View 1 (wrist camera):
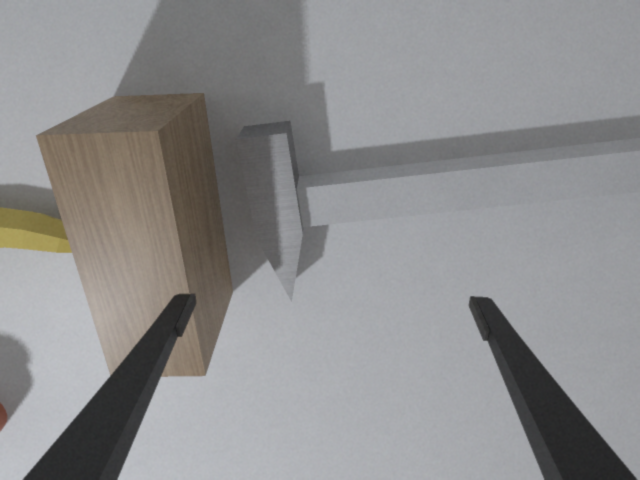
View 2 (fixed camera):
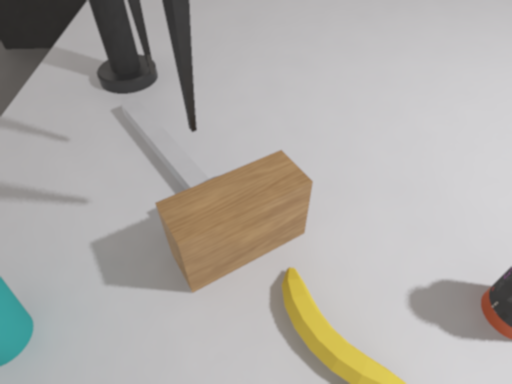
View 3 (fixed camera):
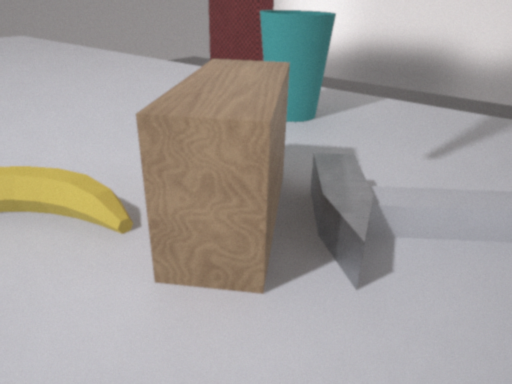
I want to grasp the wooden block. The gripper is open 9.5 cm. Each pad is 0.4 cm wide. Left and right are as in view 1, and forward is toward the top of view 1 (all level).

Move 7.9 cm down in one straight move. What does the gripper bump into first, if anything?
Nothing

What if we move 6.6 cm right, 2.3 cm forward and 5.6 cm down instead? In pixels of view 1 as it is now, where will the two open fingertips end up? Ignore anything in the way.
(376, 180) and (601, 181)

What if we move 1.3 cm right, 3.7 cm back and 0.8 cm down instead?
(245, 364) and (485, 367)

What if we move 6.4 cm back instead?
(214, 428) and (446, 432)

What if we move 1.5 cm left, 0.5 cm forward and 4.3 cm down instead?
(184, 230) and (408, 232)

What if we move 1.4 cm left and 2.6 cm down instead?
(178, 260) and (418, 262)

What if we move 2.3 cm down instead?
(210, 264) and (454, 267)

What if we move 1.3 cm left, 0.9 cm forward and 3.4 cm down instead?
(182, 231) and (417, 232)

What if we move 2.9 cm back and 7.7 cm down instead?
(239, 260) and (424, 262)
